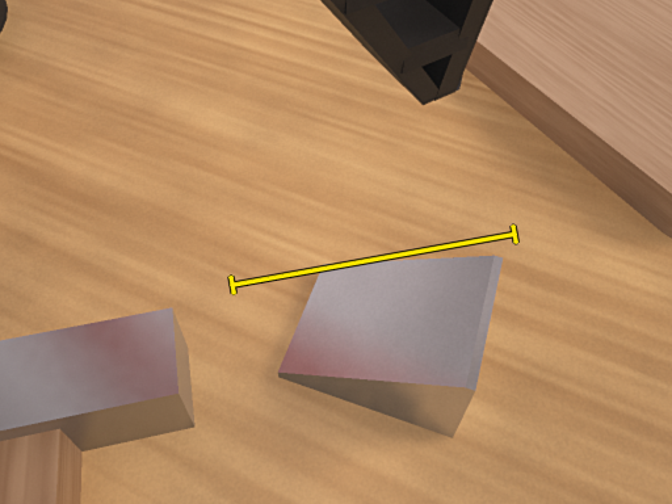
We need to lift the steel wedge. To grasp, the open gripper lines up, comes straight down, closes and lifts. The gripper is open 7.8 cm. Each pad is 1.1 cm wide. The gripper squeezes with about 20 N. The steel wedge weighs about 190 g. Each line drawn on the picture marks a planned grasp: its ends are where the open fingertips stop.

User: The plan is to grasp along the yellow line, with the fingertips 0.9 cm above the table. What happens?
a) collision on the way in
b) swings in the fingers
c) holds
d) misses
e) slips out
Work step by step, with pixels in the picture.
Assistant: Open fingertips: [232, 285] and [514, 234]
Way in: clear.
The fingers overlap it by 0.6 cm from their tips.
They meet a corner or a slope.
That's too steep for friction to hold.
Answer: e
